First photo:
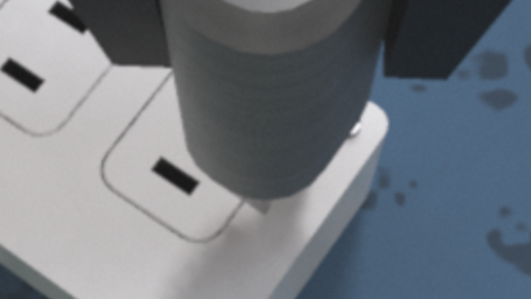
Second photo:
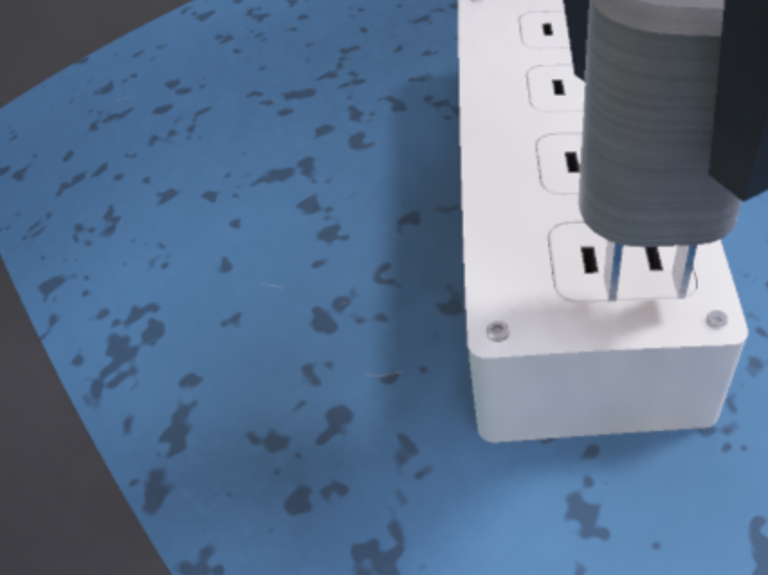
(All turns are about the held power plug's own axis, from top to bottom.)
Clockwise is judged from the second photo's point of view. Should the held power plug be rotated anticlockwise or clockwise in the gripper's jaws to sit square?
anticlockwise

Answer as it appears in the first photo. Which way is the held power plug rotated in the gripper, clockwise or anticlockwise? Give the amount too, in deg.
31 degrees clockwise

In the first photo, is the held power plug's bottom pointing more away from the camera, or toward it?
away

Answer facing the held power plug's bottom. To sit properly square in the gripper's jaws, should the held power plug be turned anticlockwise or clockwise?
clockwise
